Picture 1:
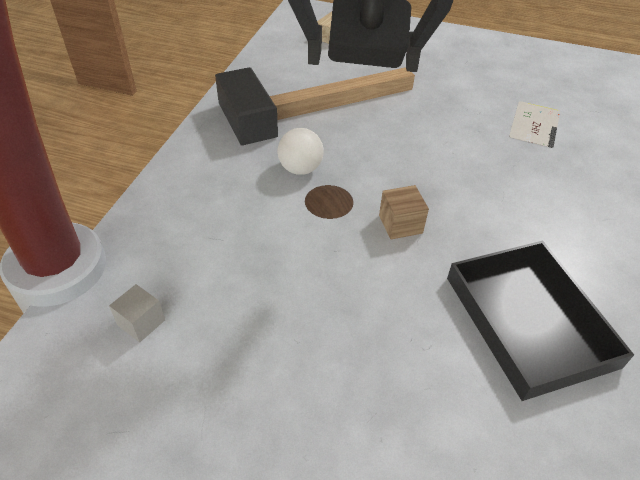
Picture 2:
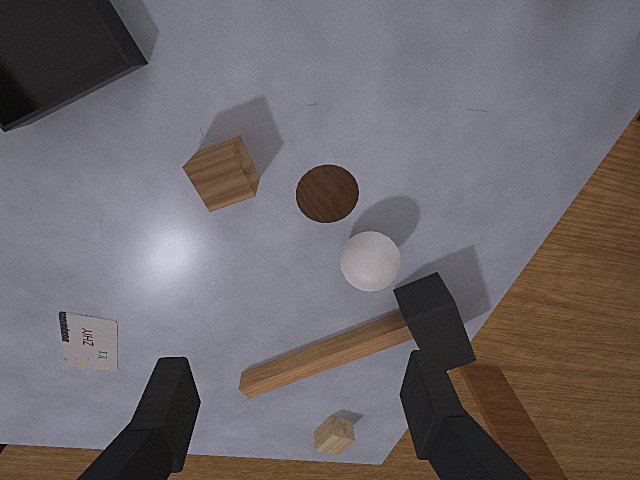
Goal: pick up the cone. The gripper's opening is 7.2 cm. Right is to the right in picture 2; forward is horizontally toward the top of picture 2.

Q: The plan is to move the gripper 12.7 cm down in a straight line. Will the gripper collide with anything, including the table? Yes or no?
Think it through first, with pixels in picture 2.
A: Path of the gripper's tip: (301, 377) to (300, 210)
Height above the table: 17.6 cm to 4.9 cm
Nothing is in the way.
Answer: No
